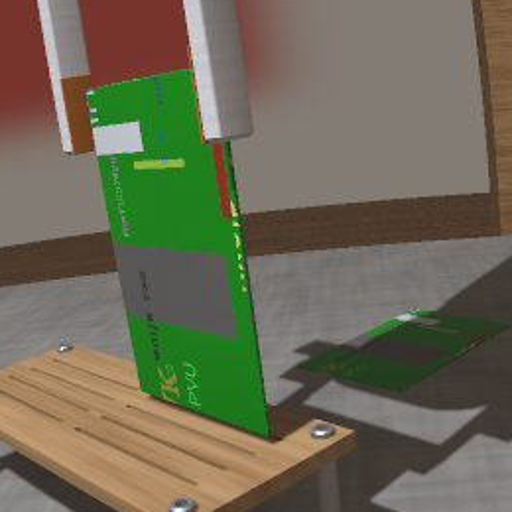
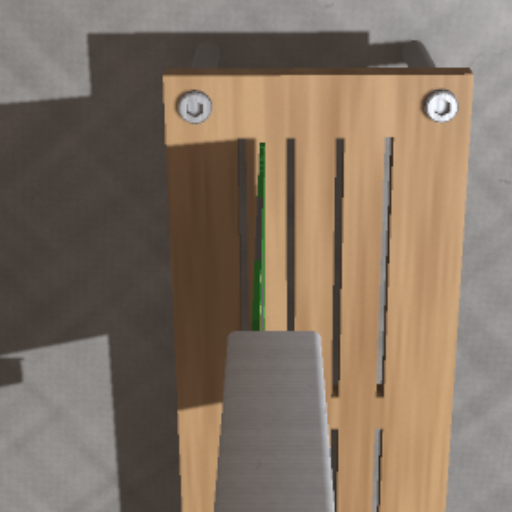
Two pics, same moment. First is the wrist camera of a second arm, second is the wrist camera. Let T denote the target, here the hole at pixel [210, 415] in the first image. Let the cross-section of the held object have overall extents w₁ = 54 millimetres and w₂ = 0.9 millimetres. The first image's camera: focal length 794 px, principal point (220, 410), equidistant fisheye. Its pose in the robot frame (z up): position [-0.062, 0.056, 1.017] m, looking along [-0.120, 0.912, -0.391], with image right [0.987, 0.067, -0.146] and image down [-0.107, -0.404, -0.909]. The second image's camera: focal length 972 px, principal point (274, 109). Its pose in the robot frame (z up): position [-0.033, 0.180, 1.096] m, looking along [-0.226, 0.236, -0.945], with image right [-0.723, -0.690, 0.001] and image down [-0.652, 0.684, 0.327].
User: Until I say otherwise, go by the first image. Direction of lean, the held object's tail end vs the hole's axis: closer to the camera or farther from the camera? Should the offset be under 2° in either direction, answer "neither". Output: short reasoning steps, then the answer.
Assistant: If it were straight, the held object would be seen about 67° from end-on
It's seen about 67° from end-on
Its tail end leans 67 - 67 = 0°
So: neither
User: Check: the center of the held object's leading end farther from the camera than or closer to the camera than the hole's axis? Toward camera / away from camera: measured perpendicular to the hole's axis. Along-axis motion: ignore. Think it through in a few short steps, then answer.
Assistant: The first image: tip at (199, 411), hole at (210, 415)
The second image: tip at (262, 279), hole at (243, 274)
Let g be the gap along the axis, d the offset away from the first image's camera, and s the offset to the right in the first image
s ≈ -2.6 mm
In the first image it looks 1.5 mm out along the axis: 0.92 g + 0.4 d = 1.5
In the second image it looks 0.6 mm out along the axis: 0.48 g + 0.75 d - 0.46 s = 0.6
Solving: g = 2.7 mm, d = -2.5 mm
So: closer
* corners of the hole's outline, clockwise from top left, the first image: (151, 396), (155, 394), (281, 438), (277, 440)
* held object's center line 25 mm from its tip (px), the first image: (184, 320)
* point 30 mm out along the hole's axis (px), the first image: (192, 307)
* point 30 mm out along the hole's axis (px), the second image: (238, 367)
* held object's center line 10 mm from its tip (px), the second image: (262, 307)
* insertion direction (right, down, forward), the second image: [0.00, -0.33, 0.95]
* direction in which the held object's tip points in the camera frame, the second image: [0.00, -0.33, 0.95]
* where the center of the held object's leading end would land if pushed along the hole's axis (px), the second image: (262, 272)
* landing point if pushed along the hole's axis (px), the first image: (201, 420)
